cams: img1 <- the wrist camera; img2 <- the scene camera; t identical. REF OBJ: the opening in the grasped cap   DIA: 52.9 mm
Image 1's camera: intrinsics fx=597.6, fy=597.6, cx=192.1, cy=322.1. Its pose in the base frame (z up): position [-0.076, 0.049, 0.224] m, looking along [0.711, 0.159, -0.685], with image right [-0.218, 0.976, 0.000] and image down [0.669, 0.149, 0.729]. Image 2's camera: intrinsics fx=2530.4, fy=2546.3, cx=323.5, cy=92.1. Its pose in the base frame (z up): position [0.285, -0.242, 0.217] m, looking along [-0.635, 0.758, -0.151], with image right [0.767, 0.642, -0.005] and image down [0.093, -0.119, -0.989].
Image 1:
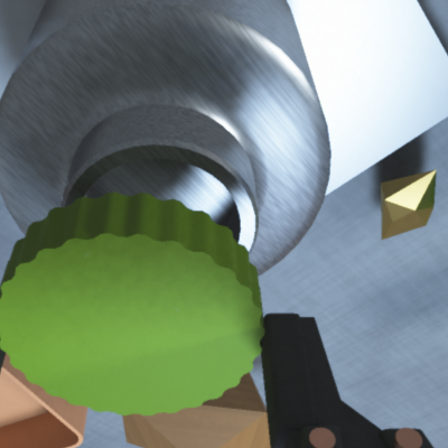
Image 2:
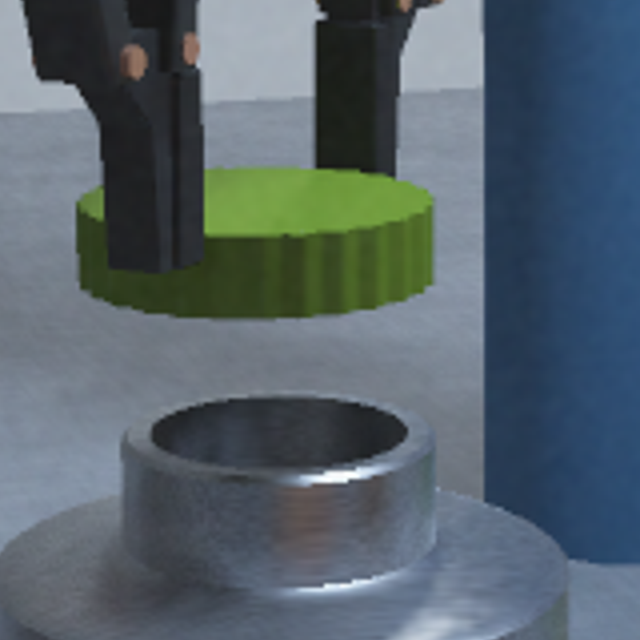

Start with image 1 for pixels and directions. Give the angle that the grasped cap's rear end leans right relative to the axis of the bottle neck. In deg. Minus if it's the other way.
0
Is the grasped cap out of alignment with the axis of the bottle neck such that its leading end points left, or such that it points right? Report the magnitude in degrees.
0°
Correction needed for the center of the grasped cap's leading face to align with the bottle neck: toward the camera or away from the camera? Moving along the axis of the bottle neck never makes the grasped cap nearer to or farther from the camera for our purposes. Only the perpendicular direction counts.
away
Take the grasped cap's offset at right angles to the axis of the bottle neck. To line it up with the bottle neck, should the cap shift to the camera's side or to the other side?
the other side
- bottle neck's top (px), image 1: (159, 230)
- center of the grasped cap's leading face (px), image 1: (134, 297)
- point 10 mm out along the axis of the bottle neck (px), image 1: (158, 255)
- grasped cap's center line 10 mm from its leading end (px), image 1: (131, 329)
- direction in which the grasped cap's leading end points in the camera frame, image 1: [0.00, -0.73, 0.69]
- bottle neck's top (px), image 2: (278, 430)
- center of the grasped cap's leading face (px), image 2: (256, 277)
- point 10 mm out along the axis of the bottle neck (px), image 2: (278, 371)
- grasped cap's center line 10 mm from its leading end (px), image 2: (256, 216)
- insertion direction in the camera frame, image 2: [0.00, 0.99, 0.15]
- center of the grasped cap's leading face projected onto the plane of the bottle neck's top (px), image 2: (258, 437)
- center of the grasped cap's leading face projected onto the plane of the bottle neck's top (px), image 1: (141, 226)
